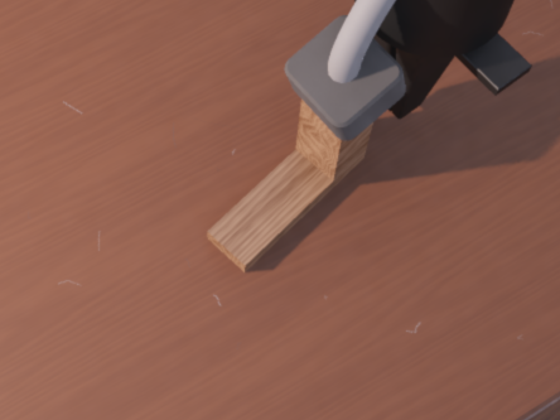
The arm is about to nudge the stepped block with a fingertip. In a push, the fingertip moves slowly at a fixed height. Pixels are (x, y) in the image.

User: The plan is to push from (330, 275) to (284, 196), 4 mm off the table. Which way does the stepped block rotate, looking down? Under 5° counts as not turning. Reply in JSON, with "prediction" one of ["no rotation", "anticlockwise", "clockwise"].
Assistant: {"prediction": "clockwise"}
